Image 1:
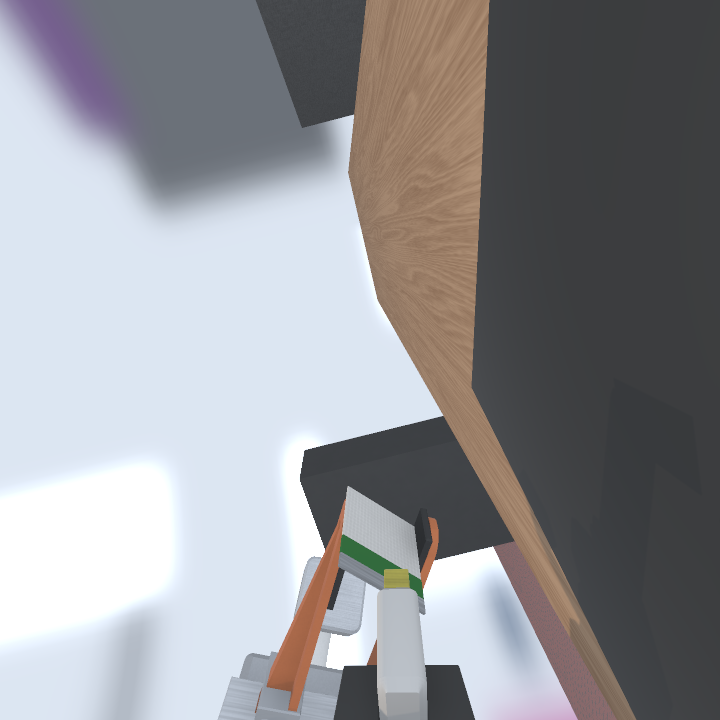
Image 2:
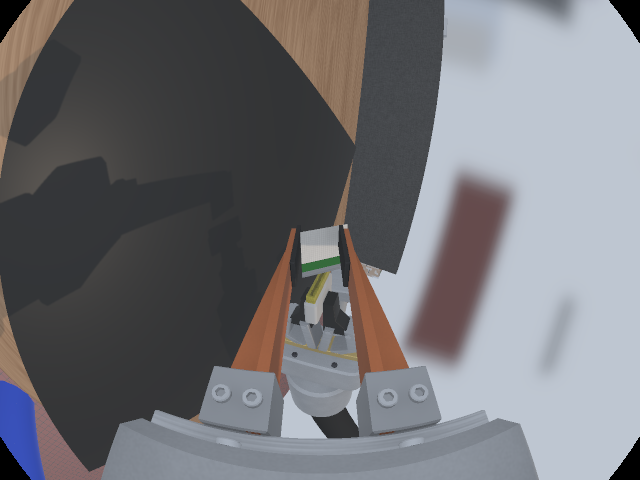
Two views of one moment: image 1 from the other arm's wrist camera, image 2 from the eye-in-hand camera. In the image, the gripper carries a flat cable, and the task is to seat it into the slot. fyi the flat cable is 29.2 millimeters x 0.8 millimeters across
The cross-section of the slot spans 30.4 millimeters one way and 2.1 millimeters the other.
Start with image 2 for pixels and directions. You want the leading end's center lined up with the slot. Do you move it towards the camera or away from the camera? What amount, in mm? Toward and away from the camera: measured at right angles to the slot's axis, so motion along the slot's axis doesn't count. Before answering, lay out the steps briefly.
Leading end at (324, 272), slot at (318, 280)
Gap along the axis ≈ 7.7 mm
Pushed straight in, it lands at (324, 281)
Its miss has a component of 1.1 px towards the camera
Scale that way ≈ 0.95 px/mm
Offset = 1.1 / 0.95 = 1.2 mm
=> away, 1.2 mm
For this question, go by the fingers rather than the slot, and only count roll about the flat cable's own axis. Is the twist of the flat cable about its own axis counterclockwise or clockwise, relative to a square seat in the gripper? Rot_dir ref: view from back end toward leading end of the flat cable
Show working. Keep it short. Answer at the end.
Across its leading end, its midline runs from (303, 277) to (344, 267)
Square in the fingers, that would run from (301, 272) to (346, 272)
So it's rolled about 22° counterclockwise
=> counterclockwise
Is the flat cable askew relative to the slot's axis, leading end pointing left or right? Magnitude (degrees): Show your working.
Leading end at (324, 272)
30 mm back along its center line: (324, 229)
If it were straight, that would be at (324, 229)
The difference has a component of 0.5 px right
At about 1.76 px/mm, that's 0.5 / 1.76 = 0.3 mm
Its back end leans asin(0.3 / 30) = 1° that way, so its leading end points left
=> left, 1°
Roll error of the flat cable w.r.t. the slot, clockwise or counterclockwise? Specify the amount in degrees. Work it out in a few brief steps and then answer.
Across its leading end, its midline runs from (303, 277) to (344, 267)
Matched to the slot, that would run from (317, 285) to (330, 260)
So it's rolled about 50° clockwise
=> clockwise, 50°
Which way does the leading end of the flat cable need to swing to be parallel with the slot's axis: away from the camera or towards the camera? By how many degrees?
away, 1°
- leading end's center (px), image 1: (382, 590)
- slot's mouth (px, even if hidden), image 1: (398, 619)
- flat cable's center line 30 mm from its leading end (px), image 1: (381, 508)
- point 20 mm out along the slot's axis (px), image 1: (395, 551)
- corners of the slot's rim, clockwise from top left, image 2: (324, 267), (326, 267), (312, 295), (309, 295)
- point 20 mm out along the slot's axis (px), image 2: (318, 254)
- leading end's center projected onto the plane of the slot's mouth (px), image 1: (383, 619)
